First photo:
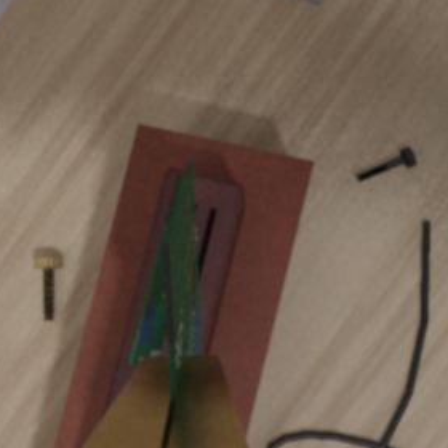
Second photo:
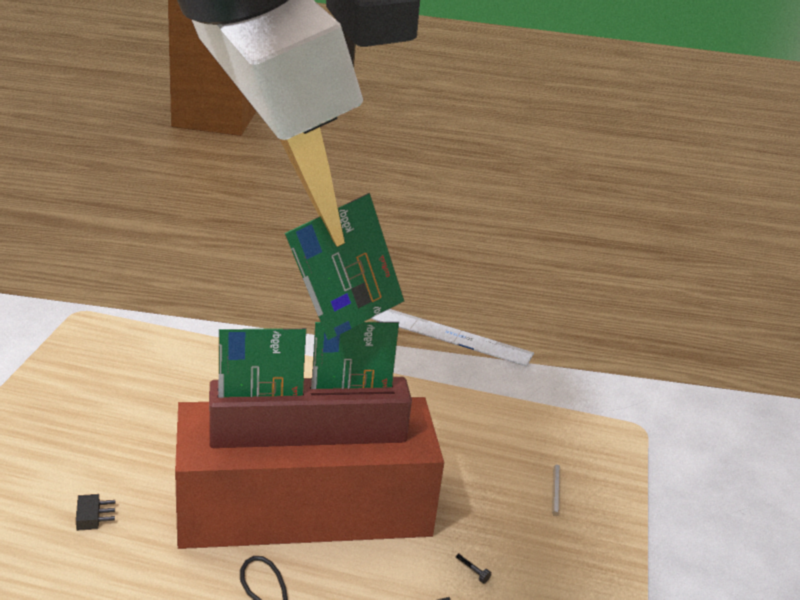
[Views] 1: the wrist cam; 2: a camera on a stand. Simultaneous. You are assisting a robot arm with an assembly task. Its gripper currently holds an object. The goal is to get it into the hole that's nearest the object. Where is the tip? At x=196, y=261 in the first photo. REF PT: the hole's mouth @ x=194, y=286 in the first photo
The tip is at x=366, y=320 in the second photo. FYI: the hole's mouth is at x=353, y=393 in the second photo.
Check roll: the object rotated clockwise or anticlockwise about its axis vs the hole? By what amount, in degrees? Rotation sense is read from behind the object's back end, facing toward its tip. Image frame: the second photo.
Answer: anticlockwise, 15°
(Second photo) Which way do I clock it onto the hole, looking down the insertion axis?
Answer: Clockwise
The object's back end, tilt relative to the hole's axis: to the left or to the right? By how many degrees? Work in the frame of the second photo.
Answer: left, 19°
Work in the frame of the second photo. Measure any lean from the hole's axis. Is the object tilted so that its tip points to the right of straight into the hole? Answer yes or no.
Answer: yes
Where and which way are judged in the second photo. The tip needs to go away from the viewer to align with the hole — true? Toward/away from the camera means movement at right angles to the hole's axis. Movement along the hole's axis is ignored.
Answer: yes
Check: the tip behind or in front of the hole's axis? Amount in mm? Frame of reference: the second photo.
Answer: in front, 4 mm
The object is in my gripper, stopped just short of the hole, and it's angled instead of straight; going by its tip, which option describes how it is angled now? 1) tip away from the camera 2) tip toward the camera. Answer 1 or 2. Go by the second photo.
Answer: 1
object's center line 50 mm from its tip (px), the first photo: x=186, y=332
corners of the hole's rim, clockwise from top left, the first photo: x=210, y=207, x=217, y=208, x=177, y=367, x=170, y=365
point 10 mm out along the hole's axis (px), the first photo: x=191, y=284
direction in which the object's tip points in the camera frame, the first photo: [0.11, -0.28, 0.95]
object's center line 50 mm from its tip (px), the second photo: x=344, y=260
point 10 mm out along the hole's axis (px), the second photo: x=354, y=381
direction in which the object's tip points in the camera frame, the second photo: [0.24, 0.72, 0.65]
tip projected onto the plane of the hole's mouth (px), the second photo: x=359, y=397
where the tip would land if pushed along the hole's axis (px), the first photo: x=209, y=279
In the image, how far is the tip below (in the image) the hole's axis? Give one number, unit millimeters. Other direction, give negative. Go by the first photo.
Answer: -2
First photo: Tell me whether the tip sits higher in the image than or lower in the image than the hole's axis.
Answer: higher
